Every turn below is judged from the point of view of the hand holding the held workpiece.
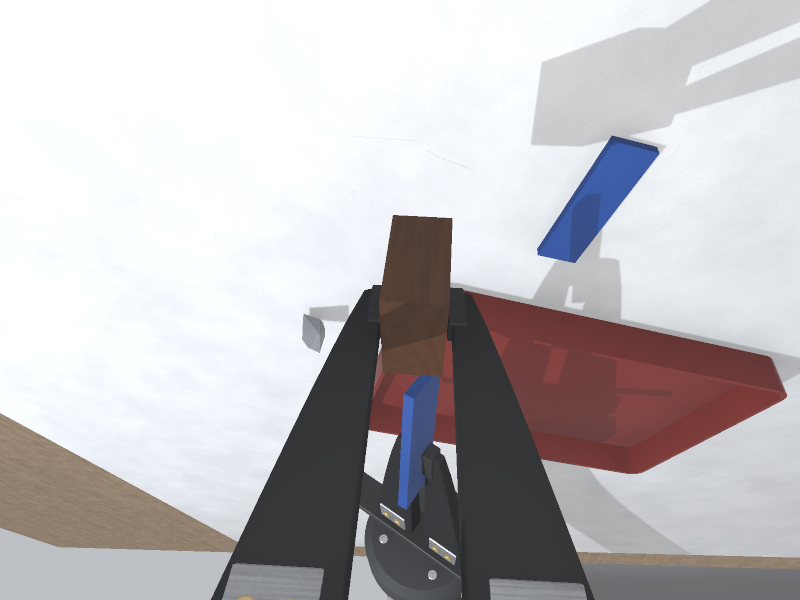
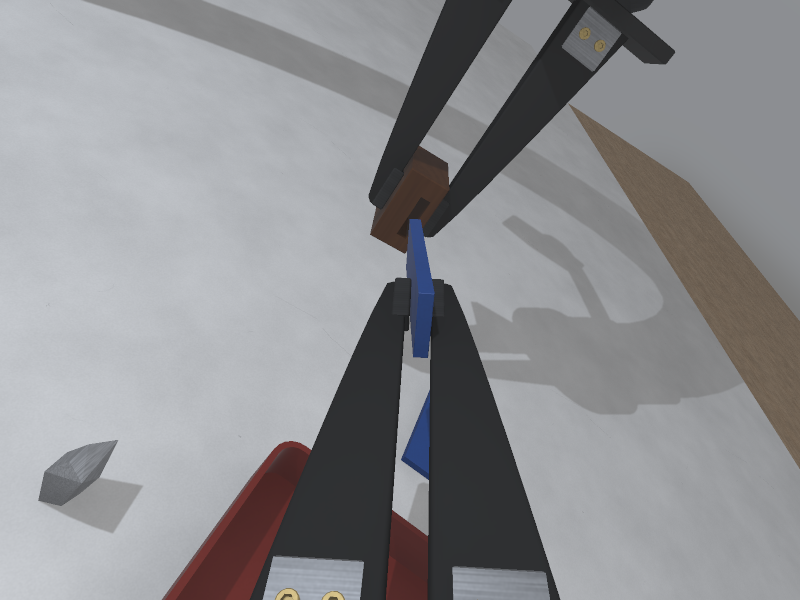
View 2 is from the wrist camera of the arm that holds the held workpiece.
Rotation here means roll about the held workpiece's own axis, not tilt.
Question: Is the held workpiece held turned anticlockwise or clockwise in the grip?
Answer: clockwise
